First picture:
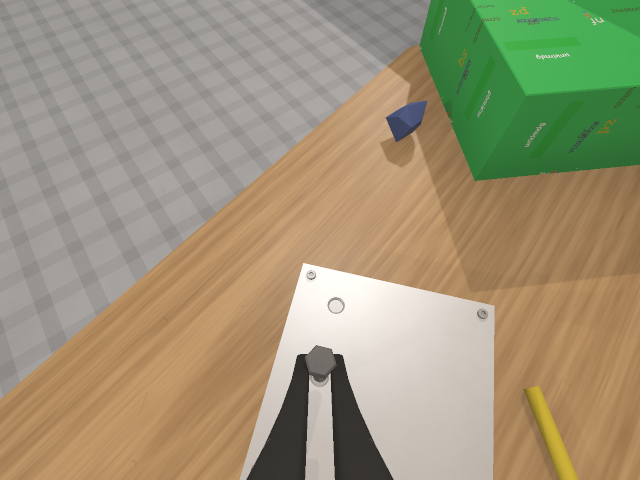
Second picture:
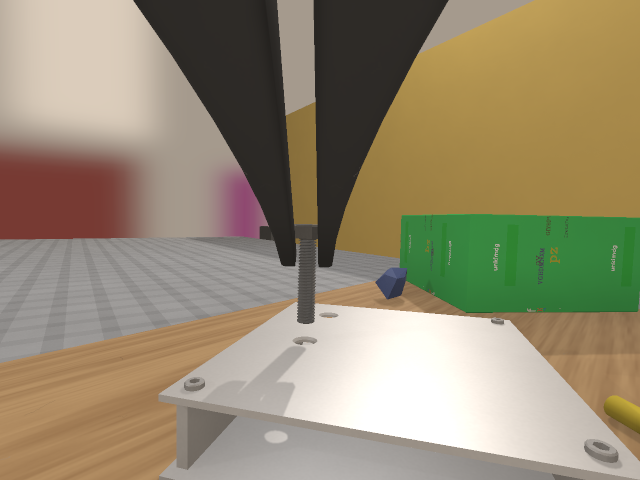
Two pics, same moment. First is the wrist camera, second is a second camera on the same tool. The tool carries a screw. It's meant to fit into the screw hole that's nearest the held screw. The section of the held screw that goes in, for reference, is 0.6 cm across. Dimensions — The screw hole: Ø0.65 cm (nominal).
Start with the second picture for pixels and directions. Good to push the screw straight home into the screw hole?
Yes. It's lined up and straight, so guide it straight in.
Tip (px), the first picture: (320, 374)
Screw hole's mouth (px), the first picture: (319, 377)
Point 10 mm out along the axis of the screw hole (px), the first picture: (319, 373)
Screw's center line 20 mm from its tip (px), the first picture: (320, 366)
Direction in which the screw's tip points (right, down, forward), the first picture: [-0.01, 0.48, 0.88]
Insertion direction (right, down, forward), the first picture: [0.00, 0.48, 0.88]
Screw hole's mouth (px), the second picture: (304, 340)
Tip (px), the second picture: (305, 321)
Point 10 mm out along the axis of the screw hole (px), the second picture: (305, 310)
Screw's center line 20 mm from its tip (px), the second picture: (307, 260)
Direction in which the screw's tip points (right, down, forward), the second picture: [-0.03, 1.00, 0.06]
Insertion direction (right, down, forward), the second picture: [-0.02, 1.00, 0.06]
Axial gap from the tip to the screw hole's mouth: 6.4 mm
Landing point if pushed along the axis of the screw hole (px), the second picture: (305, 340)
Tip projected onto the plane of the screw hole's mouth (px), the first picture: (320, 377)
